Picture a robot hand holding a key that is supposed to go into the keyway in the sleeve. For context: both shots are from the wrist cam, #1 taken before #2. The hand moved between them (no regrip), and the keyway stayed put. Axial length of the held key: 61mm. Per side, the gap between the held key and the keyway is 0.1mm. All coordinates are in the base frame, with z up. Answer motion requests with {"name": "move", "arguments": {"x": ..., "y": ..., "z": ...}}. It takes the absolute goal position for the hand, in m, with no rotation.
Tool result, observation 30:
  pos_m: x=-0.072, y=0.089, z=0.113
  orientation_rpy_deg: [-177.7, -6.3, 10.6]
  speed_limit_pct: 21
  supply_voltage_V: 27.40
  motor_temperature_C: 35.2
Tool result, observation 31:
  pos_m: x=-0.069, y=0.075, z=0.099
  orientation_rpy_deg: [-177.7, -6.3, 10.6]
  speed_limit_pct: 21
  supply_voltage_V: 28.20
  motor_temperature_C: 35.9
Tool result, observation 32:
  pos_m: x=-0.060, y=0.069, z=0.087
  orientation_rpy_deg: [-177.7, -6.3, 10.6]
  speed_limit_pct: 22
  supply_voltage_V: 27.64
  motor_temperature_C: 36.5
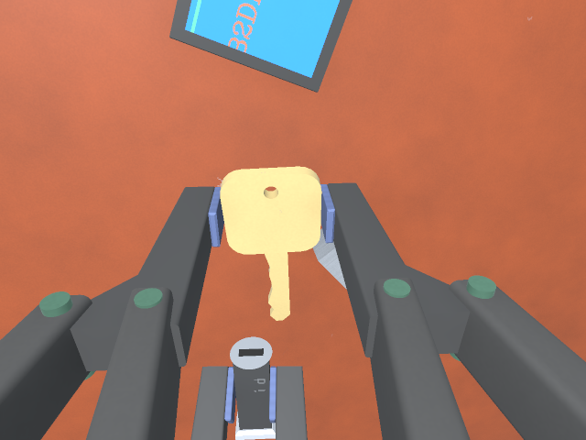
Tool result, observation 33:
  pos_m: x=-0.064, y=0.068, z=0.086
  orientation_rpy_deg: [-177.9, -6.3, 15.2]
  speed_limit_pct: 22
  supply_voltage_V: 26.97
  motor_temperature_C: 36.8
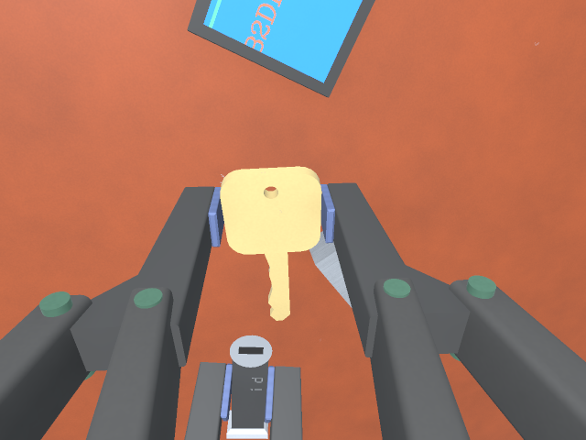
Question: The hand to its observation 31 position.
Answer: {"name": "move", "arguments": {"x": -0.069, "y": 0.075, "z": 0.099}}
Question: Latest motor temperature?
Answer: 36.8 C
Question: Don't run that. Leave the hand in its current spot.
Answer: {"name": "move", "arguments": {"x": -0.064, "y": 0.068, "z": 0.086}}
